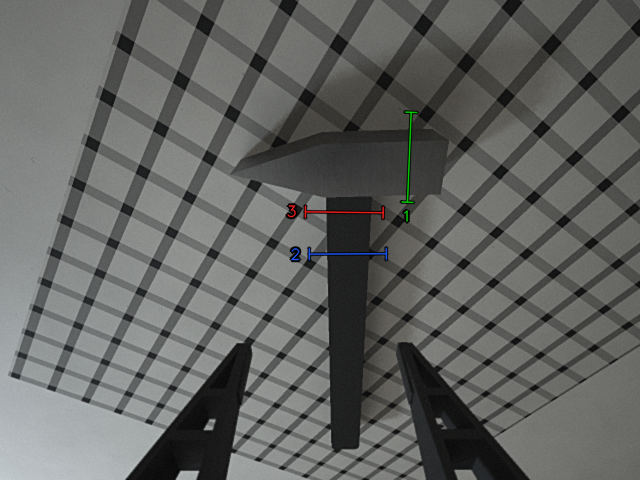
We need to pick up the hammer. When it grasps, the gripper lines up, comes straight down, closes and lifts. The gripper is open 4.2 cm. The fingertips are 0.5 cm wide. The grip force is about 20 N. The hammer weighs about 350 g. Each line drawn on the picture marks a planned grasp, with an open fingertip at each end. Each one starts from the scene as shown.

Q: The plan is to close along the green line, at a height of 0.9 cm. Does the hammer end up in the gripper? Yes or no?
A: Yes

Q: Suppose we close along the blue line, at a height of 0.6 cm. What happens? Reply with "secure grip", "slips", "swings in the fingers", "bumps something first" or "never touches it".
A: secure grip
